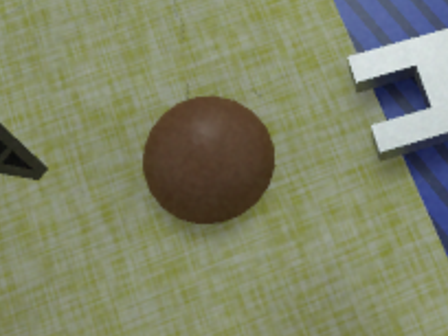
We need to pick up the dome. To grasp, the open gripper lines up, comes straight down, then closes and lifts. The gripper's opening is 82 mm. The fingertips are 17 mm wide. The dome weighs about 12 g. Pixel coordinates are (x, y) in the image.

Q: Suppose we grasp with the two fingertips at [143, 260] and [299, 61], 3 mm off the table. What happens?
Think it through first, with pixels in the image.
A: Way in: clear.
The fingers overlap it by 18 mm from their tips.
Width at the pads: 41 mm
Once gripped, the pads press on it about 15° from head-on.
Weight: about 12 g
Center of mass: [205, 152], 4 mm horizontally from the middle of where it's gripped
The pads can hold that.
Answer: It's held firmly, and lifts cleanly.
